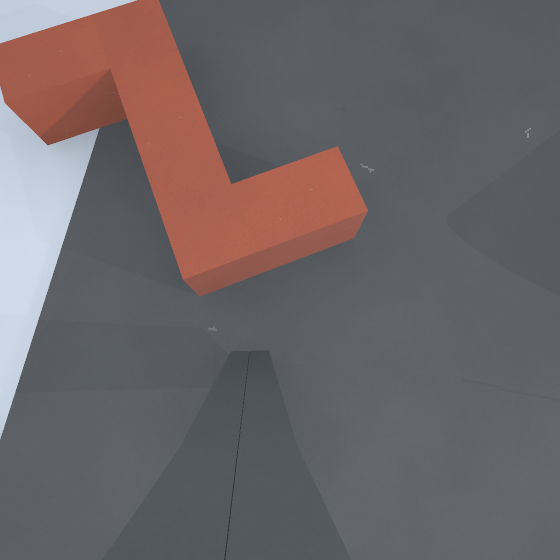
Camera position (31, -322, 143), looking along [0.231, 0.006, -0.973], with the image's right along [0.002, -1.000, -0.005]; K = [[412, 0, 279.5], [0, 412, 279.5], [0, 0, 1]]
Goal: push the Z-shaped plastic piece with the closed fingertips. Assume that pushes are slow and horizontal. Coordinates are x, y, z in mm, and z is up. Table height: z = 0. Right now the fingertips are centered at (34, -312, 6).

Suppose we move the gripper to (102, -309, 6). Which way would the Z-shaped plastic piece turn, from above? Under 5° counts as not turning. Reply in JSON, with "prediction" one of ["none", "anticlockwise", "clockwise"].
{"prediction": "anticlockwise"}

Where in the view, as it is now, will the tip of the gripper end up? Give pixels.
(244, 177)

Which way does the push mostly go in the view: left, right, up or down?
up

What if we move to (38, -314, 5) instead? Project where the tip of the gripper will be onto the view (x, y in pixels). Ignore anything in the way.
(255, 355)

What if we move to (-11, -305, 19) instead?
(216, 535)
